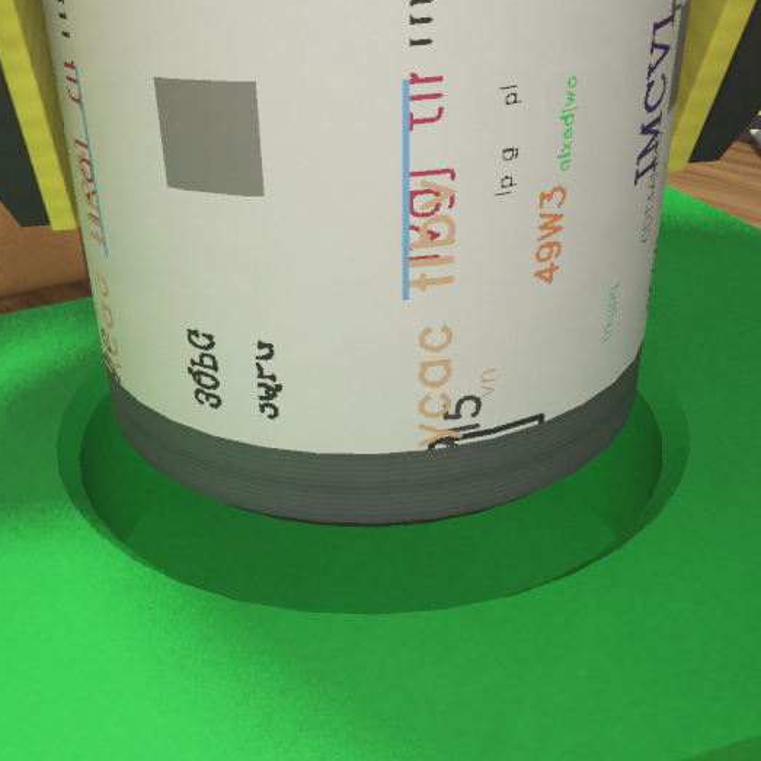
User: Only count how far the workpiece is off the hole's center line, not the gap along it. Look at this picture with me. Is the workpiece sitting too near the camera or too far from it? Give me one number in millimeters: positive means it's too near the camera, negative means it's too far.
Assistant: -0.7 mm
